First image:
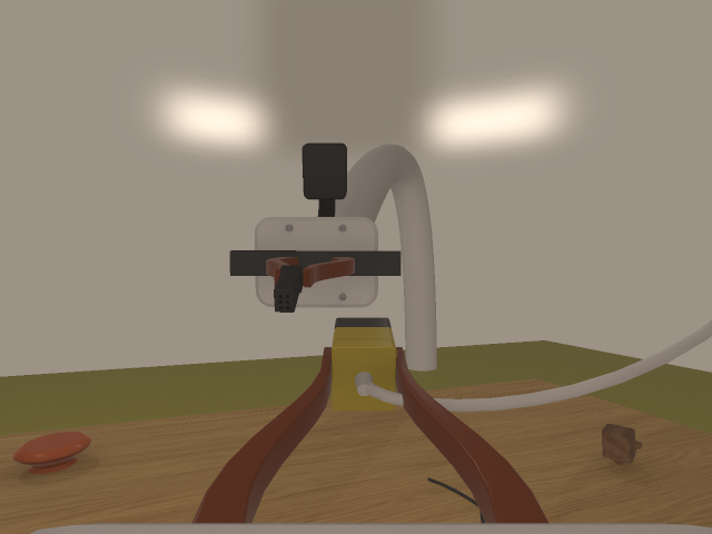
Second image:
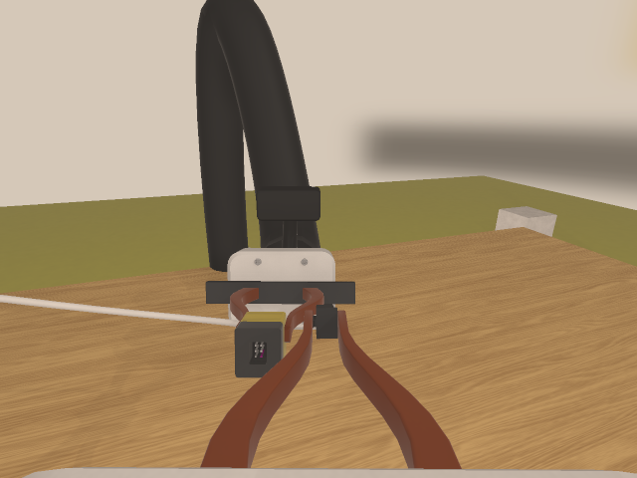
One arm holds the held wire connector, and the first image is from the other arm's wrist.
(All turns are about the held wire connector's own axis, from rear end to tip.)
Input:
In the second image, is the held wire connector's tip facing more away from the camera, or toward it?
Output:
Away
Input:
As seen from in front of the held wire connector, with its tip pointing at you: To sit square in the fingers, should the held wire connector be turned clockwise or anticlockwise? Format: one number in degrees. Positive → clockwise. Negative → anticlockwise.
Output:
-1
